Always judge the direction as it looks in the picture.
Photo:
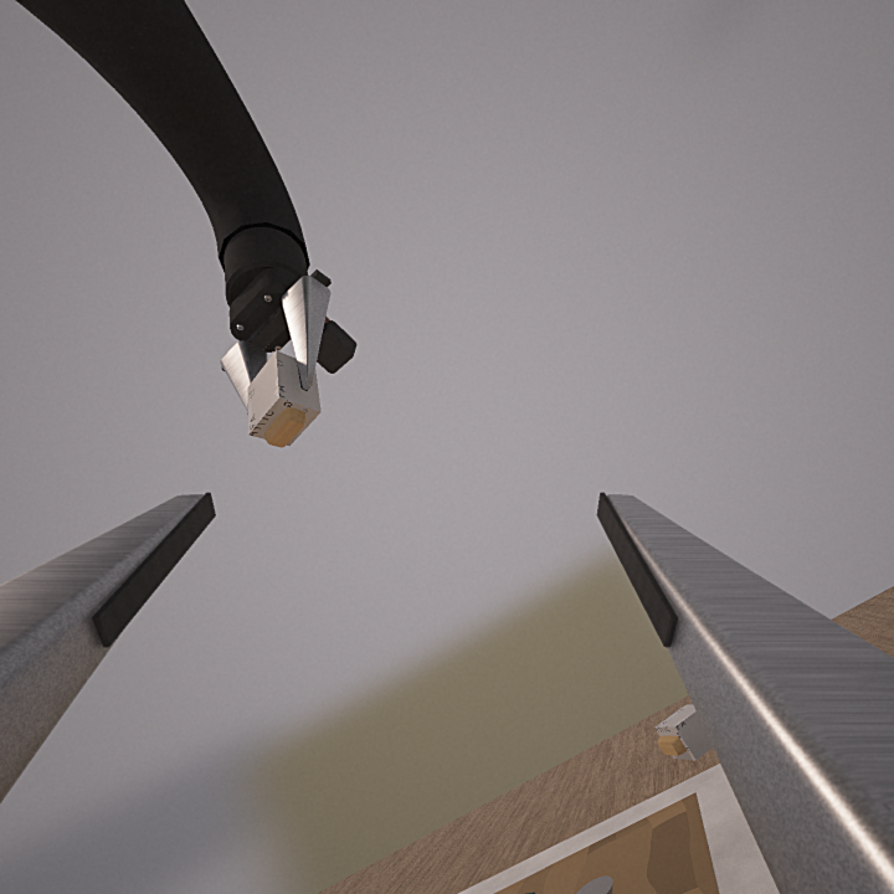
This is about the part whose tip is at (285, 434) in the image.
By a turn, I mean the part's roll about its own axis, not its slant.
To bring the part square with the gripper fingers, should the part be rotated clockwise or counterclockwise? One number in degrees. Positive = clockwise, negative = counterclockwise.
9
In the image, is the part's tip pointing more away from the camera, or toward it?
Toward
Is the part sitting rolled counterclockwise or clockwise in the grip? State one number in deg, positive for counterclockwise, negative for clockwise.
9
